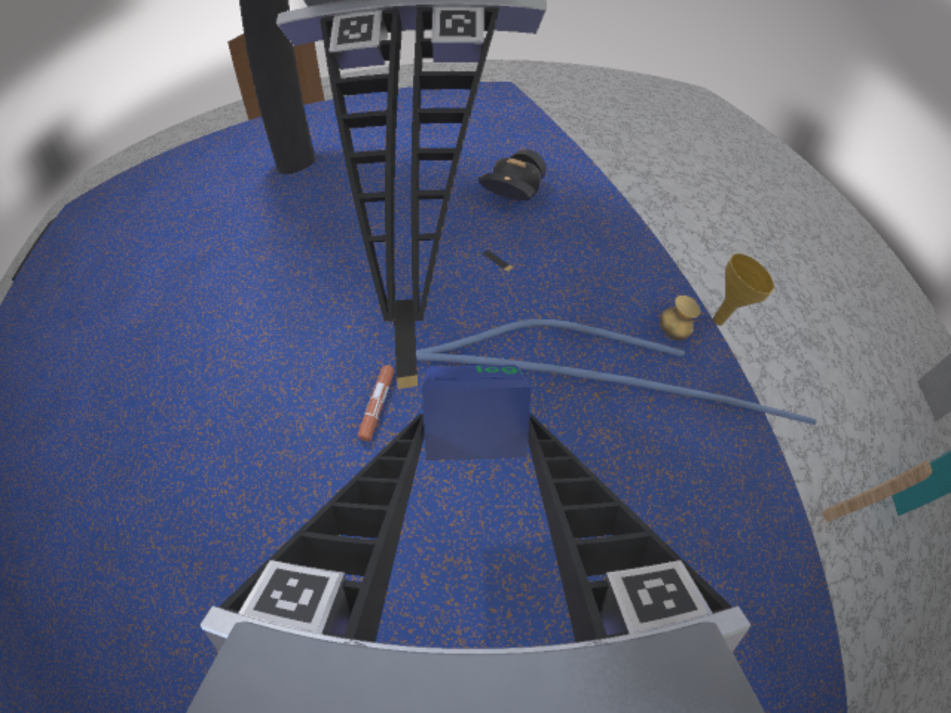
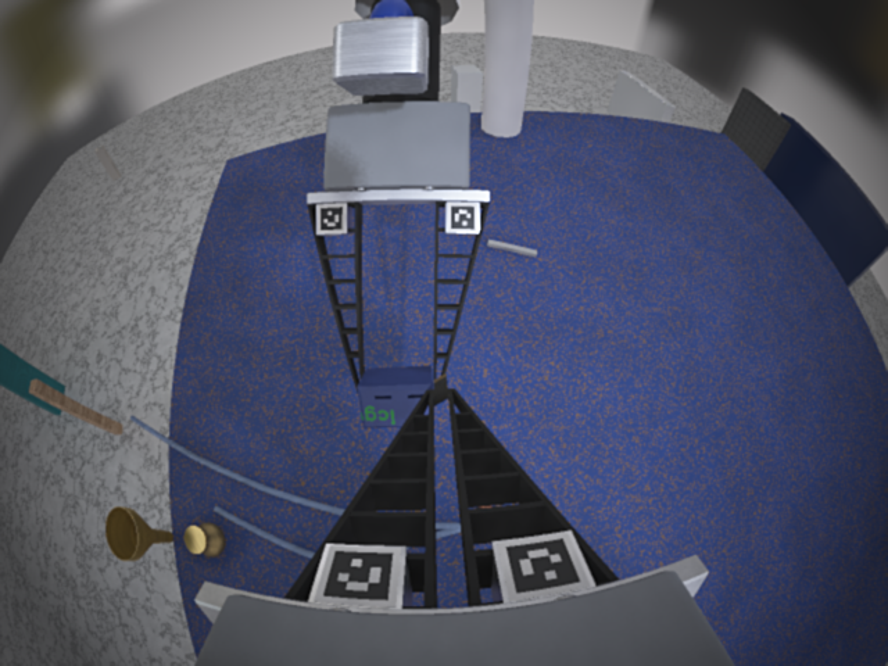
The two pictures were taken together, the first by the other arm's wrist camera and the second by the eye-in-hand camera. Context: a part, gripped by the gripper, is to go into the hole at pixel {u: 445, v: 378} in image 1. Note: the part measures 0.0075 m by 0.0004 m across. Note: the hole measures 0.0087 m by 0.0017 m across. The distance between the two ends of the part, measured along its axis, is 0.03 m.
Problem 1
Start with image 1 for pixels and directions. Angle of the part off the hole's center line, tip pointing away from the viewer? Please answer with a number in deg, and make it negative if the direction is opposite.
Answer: 0
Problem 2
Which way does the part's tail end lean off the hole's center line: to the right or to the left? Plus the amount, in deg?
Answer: 0°
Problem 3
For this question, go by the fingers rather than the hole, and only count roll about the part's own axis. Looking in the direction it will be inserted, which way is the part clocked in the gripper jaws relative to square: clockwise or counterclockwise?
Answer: Counterclockwise
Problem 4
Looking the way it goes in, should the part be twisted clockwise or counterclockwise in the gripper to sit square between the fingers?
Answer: It should be twisted clockwise in the gripper.
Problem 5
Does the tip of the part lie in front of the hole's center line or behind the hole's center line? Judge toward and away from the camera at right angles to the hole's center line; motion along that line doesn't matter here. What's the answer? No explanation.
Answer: in front
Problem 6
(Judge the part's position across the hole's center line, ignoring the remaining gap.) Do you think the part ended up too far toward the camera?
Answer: Yes
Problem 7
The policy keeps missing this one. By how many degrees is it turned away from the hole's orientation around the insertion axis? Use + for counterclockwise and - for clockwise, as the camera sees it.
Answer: 28°
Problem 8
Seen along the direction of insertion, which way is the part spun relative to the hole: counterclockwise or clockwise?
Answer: It's spun counterclockwise.
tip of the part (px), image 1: (407, 387)
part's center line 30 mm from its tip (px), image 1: (403, 300)
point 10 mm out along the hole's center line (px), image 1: (444, 352)
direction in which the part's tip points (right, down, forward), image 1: [0.00, 0.97, 0.25]
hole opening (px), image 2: (416, 396)
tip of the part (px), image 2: (439, 377)
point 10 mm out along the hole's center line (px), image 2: (415, 404)
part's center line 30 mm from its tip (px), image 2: (441, 402)
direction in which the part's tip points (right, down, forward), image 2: [-0.03, -0.24, 0.97]
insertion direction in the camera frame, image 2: [-0.03, -0.24, 0.97]
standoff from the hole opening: 0.2 mm
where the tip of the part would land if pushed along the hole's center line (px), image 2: (439, 377)
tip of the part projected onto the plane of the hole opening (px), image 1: (407, 387)
